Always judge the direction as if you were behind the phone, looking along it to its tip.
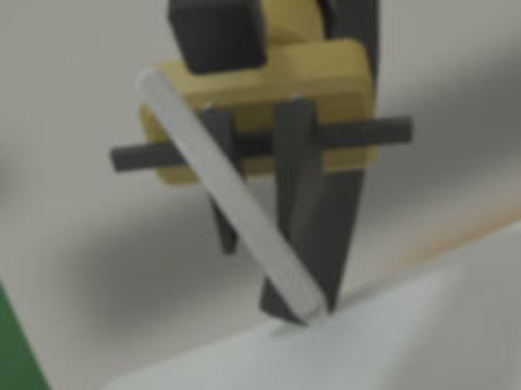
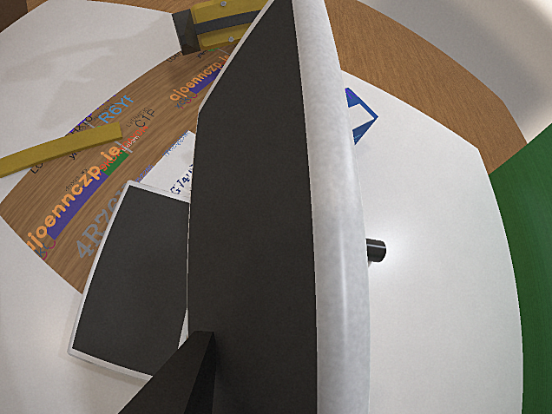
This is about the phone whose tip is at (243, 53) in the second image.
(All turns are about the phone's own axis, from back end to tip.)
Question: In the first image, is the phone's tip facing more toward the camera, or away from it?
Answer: Toward

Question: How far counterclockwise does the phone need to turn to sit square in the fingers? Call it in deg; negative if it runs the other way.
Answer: 31
